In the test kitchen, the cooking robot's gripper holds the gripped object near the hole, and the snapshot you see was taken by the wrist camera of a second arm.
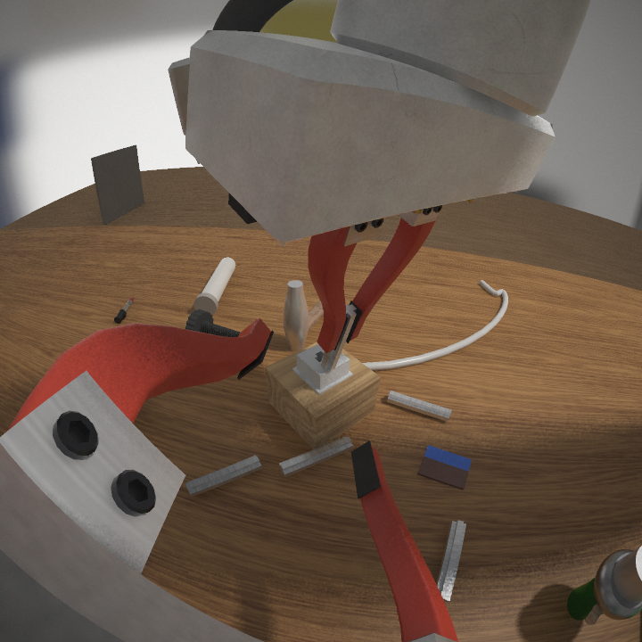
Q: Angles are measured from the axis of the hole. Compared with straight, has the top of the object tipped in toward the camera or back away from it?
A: It has tipped 11 degrees in toward the camera.
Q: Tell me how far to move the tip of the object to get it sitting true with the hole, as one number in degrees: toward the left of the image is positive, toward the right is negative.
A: -10°
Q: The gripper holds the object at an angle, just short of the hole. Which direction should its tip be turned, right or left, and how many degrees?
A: Right, 10 degrees
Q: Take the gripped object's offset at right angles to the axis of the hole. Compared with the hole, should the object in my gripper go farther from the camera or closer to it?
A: It should go farther from the camera.
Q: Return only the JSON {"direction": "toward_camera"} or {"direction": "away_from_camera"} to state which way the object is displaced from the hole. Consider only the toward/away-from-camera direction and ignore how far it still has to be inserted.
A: {"direction": "toward_camera"}
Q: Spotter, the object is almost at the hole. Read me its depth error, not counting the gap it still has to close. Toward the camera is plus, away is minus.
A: +10 mm
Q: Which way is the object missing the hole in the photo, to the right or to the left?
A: It's missing it to the right.
